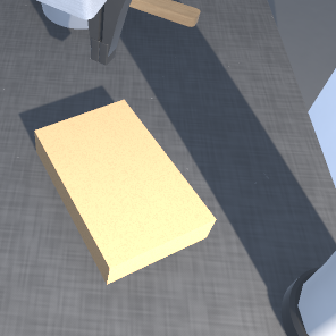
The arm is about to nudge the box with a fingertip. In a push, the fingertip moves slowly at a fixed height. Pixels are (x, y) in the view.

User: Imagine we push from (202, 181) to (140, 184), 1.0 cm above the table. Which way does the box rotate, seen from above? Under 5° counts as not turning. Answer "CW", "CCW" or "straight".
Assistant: straight
